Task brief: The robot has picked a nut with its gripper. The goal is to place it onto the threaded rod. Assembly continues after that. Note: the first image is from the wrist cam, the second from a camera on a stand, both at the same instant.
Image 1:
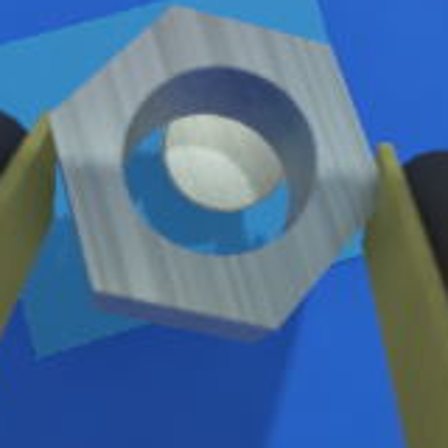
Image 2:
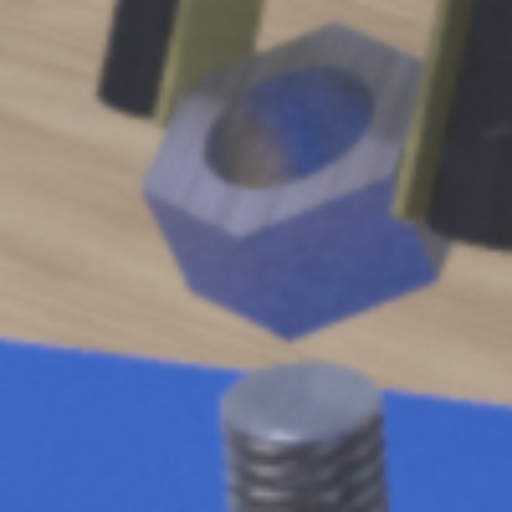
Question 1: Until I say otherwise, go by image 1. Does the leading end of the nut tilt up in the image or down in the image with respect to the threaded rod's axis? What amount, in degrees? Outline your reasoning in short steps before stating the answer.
Leading end at (205, 195)
10 mm back along its center line: (217, 168)
If it were straight, that would be at (205, 207)
The difference has a component of 38.8 px up in the image
At about 11.42 px/mm, that's 38.8 / 11.42 = 3.4 mm
Its rear end leans asin(3.4 / 10) = 20° that way, so its leading end points down in the image
Final answer: 20° down

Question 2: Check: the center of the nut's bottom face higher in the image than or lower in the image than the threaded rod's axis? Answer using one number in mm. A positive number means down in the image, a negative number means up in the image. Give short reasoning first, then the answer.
Leading end at (205, 195), threaded rod at (227, 146)
Gap along the axis ≈ 16.2 mm
Pushed straight on, it lands at (206, 179)
Its miss has a component of 32.9 px down in the image
Scale that way ≈ 8.54 px/mm
Offset = 32.9 / 8.54 = 3.9 mm
Final answer: +3.9

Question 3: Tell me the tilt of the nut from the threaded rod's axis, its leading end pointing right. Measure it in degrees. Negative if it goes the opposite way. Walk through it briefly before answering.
Leading end at (205, 195)
10 mm back along its center line: (217, 168)
If it were straight, that would be at (205, 207)
The difference has a component of 11.3 px right
At about 11.41 px/mm, that's 11.3 / 11.41 = 1.0 mm
Its rear end leans asin(1.0 / 10) = 6° that way, so its leading end points left
Final answer: -6

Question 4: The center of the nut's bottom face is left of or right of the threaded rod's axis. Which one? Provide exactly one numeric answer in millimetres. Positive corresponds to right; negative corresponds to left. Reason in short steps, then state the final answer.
Leading end at (205, 195), threaded rod at (227, 146)
Gap along the axis ≈ 16.2 mm
Pushed straight on, it lands at (206, 179)
Its miss has a component of 21.7 px left
Scale that way ≈ 8.54 px/mm
Offset = 21.7 / 8.54 = 2.5 mm
Final answer: -2.5
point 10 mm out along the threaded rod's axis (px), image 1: (230, 151)
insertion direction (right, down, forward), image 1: [-0.12, 0.06, 0.99]
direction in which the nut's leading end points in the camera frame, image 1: [-0.21, 0.39, 0.89]
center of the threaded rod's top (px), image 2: (300, 397)
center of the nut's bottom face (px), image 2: (337, 234)
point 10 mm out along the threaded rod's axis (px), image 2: (294, 303)
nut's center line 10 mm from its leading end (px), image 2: (301, 155)
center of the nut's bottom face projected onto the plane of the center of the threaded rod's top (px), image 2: (346, 387)

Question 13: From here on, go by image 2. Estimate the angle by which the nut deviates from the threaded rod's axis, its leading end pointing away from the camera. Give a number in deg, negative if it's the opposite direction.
+12
